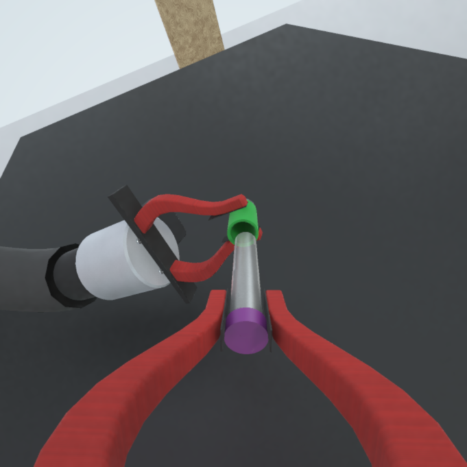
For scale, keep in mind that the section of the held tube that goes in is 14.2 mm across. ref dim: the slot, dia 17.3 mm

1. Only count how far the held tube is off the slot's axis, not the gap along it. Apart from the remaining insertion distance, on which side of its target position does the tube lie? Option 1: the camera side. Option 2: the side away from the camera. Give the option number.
2
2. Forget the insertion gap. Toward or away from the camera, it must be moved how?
Toward the camera
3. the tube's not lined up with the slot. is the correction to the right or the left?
to the left
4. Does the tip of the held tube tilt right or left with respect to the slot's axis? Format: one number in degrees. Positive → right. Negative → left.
0.0
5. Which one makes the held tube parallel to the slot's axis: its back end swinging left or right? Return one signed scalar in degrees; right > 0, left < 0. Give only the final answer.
0.0
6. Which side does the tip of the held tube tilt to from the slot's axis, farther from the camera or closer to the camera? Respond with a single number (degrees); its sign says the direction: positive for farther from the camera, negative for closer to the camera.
3.2
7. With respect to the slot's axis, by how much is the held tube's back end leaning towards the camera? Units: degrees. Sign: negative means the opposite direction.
3.2
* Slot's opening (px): (242, 233)
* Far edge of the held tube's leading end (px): (245, 249)
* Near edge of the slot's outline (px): (242, 222)
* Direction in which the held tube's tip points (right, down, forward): [0.04, -0.41, 0.91]
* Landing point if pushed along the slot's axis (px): (245, 236)
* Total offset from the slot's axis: 2.8 mm
